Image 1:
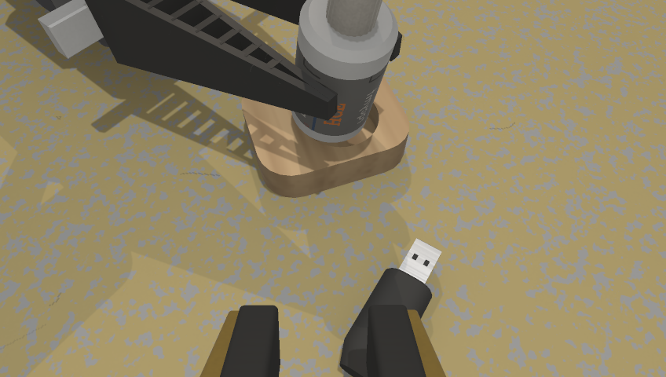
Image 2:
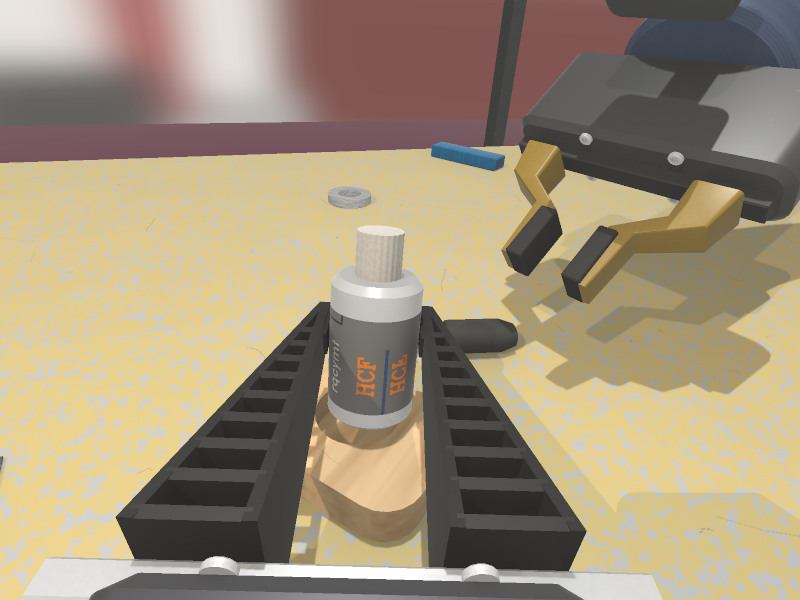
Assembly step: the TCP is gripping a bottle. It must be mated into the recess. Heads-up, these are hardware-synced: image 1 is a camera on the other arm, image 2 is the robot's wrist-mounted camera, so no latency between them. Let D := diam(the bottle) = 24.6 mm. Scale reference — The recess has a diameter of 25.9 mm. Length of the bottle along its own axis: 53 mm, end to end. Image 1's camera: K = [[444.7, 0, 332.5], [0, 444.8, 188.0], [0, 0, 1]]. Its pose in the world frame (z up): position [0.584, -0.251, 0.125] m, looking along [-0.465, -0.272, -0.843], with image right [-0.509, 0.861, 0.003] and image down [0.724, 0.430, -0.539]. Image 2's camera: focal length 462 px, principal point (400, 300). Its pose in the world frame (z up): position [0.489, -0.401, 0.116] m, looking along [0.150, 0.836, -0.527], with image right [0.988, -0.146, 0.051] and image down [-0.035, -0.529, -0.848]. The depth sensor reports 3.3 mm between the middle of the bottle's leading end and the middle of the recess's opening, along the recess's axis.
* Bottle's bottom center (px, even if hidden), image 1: (328, 112)
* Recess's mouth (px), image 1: (340, 116)
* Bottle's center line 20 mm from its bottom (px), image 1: (337, 73)
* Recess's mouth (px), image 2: (358, 411)
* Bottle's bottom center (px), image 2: (369, 408)
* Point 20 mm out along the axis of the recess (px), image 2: (358, 359)
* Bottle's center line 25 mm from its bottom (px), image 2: (374, 331)
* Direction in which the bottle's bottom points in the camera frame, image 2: [-0.08, 0.93, 0.35]
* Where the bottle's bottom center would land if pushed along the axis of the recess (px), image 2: (369, 416)
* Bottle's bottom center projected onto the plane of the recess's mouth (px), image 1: (328, 119)
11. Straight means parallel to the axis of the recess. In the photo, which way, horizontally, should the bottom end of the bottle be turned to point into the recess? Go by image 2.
Right
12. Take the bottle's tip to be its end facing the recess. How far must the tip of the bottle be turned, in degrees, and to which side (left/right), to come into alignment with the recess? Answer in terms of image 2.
2 degrees, right
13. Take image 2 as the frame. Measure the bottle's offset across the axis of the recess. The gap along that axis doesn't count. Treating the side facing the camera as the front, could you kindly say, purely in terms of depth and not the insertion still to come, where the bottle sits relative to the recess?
In front of it
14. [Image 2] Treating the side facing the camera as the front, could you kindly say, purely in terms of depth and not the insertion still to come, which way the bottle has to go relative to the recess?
Toward the back
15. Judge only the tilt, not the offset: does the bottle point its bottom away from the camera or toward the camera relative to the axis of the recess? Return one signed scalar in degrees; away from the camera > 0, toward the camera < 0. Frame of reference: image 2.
-11
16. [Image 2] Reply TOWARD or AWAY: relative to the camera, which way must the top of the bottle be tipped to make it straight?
TOWARD
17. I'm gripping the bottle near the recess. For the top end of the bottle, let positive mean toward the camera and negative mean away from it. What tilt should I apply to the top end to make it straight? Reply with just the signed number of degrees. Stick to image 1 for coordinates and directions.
-8
